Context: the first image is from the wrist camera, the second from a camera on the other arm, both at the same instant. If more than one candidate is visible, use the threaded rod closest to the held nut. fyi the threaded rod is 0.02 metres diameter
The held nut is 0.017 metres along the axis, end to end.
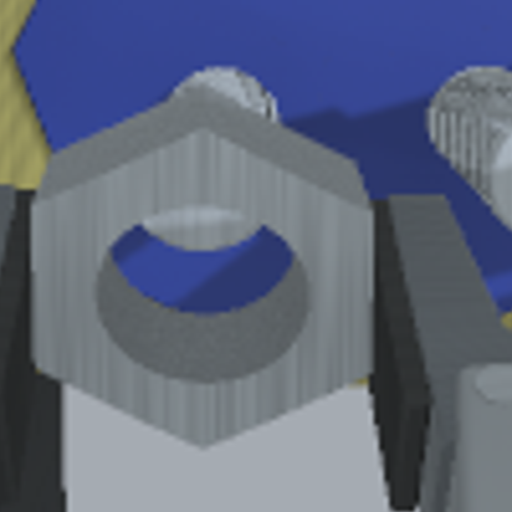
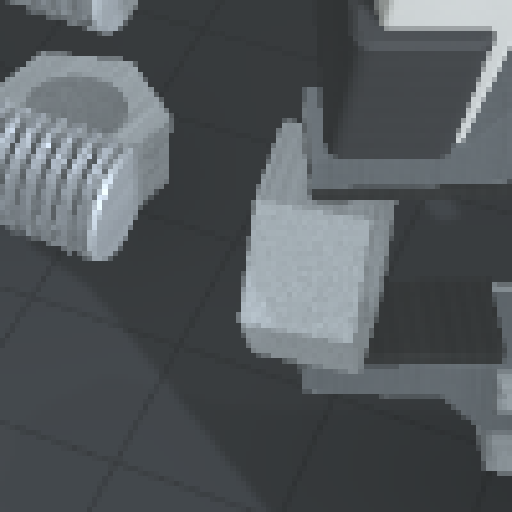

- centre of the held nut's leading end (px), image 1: (202,236)
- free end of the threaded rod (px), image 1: (198,182)
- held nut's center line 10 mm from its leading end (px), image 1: (202,270)
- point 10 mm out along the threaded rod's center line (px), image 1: (193,196)
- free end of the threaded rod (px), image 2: (121,205)
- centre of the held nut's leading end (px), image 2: (266,237)
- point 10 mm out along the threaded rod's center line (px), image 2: (179,225)
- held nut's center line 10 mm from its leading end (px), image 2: (331,249)
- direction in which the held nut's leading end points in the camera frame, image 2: [-0.95, -0.16, 0.26]
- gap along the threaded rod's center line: 23.7 mm
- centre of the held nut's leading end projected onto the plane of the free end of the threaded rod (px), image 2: (127,188)
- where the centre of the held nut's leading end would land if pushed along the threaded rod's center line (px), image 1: (213,197)
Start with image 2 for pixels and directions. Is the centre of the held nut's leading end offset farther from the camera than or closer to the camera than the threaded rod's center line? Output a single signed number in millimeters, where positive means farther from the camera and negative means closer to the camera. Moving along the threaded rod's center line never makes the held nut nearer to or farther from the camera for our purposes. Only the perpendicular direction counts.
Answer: 0.1
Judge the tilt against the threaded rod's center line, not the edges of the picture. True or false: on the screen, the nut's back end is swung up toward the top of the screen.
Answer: True
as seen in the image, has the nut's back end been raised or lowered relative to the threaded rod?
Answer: it's been raised.
